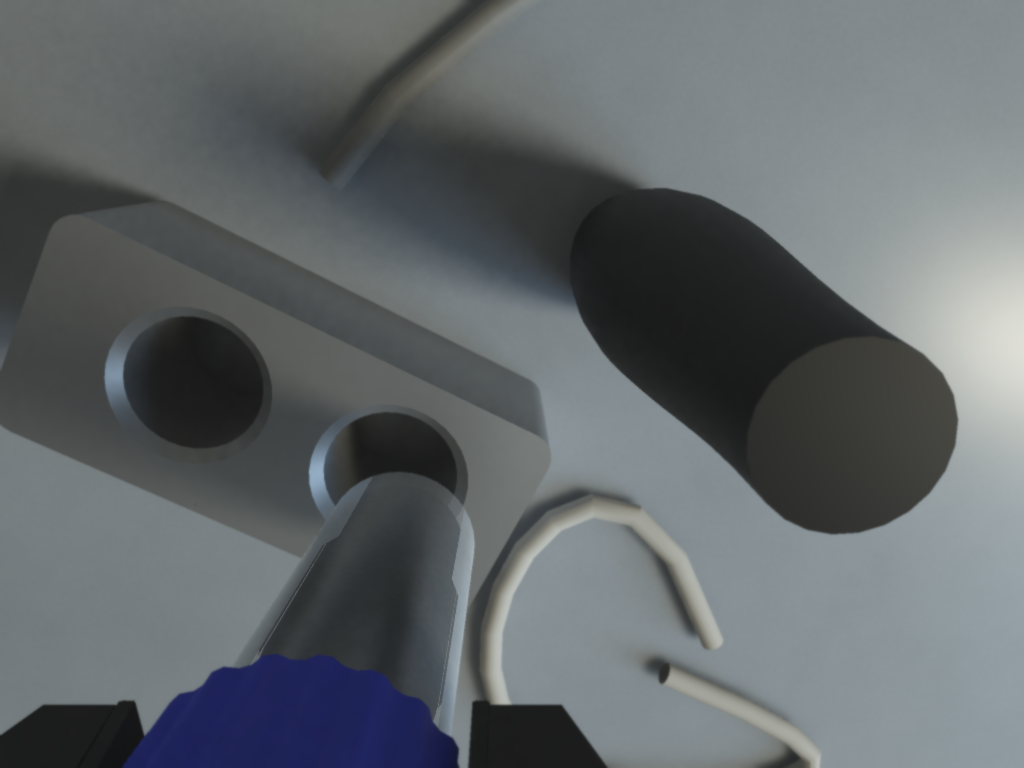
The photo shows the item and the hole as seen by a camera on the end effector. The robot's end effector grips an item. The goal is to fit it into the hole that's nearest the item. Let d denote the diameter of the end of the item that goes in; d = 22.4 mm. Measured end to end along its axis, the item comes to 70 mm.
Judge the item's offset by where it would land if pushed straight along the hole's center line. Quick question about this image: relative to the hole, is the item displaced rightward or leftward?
It's displaced rightward.
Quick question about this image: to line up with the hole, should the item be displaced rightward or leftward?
It should be displaced leftward.
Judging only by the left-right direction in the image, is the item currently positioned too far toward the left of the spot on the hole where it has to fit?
No
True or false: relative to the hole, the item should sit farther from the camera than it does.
False
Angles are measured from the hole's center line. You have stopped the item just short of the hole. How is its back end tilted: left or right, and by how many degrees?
Left, 3°
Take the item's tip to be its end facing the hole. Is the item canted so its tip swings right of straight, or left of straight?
Right
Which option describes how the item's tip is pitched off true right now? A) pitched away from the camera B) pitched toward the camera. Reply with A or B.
A
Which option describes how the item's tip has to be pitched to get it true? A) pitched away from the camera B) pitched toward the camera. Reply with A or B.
B
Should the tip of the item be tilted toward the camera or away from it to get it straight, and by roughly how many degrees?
Toward the camera, 5°
